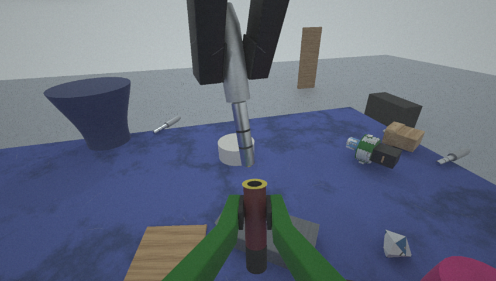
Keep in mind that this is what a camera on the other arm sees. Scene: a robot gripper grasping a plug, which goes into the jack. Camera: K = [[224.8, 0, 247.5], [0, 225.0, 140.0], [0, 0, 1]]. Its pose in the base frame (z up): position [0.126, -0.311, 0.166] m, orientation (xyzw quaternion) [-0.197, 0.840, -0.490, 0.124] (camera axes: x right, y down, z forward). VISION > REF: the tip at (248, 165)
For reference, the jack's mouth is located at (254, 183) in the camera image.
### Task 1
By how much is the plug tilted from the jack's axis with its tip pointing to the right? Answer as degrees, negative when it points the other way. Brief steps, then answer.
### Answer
Tip at (248, 165)
50 mm back along its center line: (230, 48)
If it were straight, that would be at (245, 49)
The difference has a component of 14.2 px to the left
At about 2.5 px/mm, that's 14.2 / 2.5 = 5.7 mm
Its tail end leans asin(5.7 / 50) = 7° that way, so its tip points to the right
Answer: +7
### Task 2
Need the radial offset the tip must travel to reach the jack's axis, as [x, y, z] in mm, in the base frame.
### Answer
[-3.0, 0.4, 0.6]
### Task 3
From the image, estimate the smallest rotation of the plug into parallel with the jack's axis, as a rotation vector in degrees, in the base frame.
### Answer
[9, -3, -2]
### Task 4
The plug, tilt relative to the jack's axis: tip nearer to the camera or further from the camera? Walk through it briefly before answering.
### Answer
If it were straight, the plug would be seen about 71° from end-on
It's seen about 65° from end-on
Its tail end leans 71 - 65 = 6° nearer to the camera, so its tip points further from the camera
Answer: further
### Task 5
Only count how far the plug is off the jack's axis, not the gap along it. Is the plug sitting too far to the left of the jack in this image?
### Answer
Yes
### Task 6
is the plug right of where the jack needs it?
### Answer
no
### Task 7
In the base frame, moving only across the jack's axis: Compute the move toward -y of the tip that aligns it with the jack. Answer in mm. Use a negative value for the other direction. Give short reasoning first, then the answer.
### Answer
Move to the right ≈ 2.5 mm, along [-0.89, -0.45, 0.01]
Move further from the camera ≈ -1.8 mm, along [0.43, -0.85, -0.29]
y: 2.5 × -0.45 + -1.8 × -0.85 = 0.4 mm
Answer: -0.4
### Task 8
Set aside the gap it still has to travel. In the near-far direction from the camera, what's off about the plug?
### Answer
It's too far from the camera.
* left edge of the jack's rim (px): (246, 183)
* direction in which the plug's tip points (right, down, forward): [0.14, 0.94, 0.32]
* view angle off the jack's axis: 67 degrees
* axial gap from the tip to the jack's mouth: 8.5 mm
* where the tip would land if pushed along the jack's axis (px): (249, 182)
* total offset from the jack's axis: 3.1 mm
